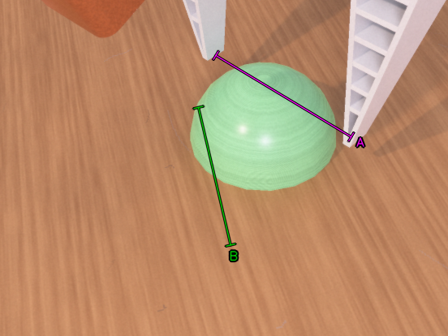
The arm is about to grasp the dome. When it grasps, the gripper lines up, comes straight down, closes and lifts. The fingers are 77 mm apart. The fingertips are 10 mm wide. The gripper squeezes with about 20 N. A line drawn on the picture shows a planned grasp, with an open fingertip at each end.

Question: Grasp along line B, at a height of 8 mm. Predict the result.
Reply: A finger hits the dome on the way in.
